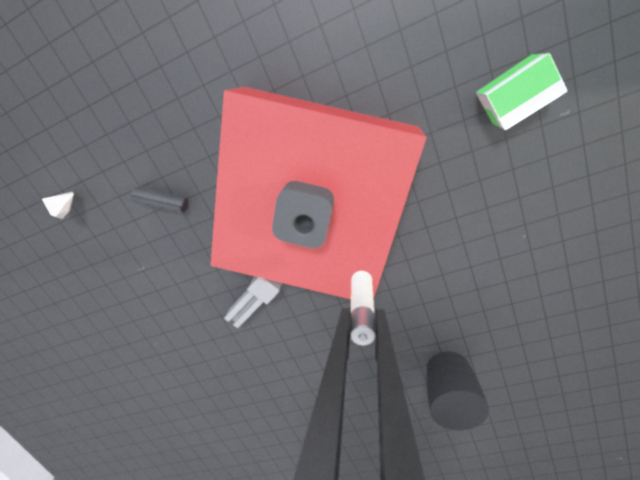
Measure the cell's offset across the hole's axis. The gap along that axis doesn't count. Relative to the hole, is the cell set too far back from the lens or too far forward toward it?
Too far back from the lens, 19.0 mm.

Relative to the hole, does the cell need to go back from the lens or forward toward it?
Forward toward the lens, 19.0 mm.

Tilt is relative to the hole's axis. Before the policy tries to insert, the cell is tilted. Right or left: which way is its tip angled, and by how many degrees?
Left, 2 degrees

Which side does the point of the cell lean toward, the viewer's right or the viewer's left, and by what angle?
The viewer's left, 2°

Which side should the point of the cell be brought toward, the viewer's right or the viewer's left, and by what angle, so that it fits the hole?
The viewer's right, 2°

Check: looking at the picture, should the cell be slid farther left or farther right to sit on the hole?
Farther left

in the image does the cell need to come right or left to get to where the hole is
left
